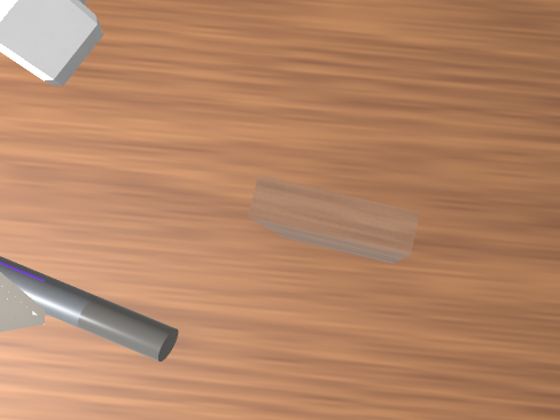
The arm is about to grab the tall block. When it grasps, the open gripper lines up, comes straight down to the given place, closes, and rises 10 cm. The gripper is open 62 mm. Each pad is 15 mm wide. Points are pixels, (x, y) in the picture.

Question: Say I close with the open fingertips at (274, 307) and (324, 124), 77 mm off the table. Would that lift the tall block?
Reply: No.
